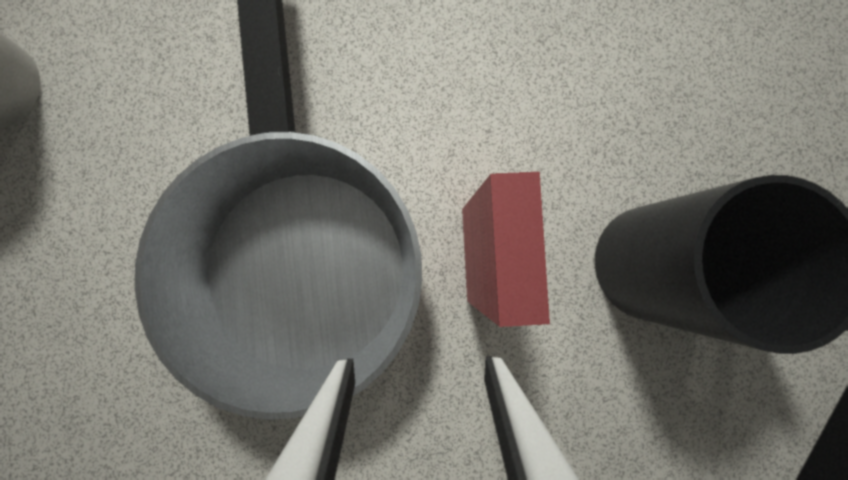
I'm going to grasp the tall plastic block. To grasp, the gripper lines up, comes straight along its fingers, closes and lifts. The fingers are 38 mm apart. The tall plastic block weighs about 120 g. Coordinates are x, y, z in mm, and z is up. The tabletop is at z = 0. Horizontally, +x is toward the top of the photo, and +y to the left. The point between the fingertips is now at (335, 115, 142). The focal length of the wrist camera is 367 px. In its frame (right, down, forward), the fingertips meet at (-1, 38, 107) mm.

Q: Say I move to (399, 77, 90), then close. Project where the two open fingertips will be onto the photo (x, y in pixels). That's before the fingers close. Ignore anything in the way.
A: (462, 189) and (546, 188)

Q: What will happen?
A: It's held firmly, and lifts cleanly.
